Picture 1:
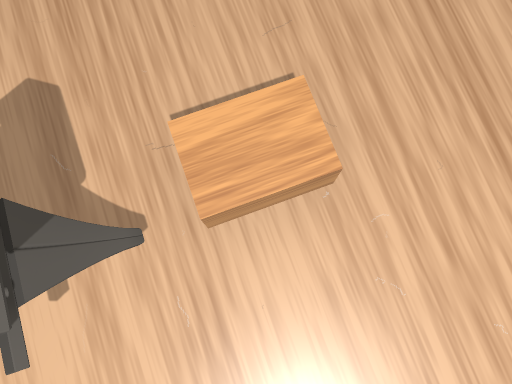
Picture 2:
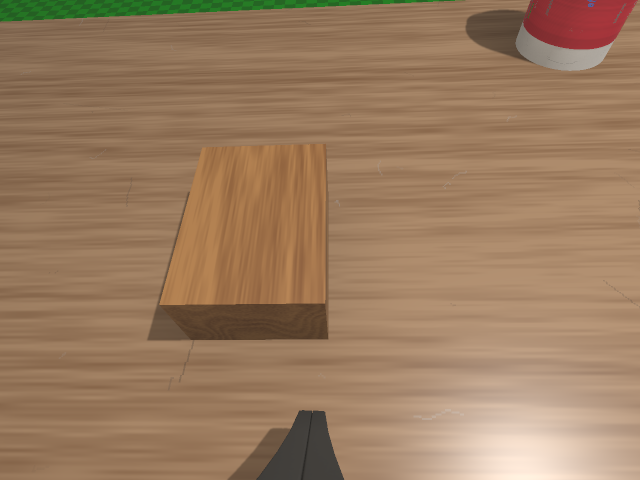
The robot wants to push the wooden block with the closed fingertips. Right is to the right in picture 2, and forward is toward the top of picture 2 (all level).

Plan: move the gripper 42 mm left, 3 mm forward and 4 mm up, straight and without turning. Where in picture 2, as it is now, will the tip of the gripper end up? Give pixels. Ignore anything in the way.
(181, 404)

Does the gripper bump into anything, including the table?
No
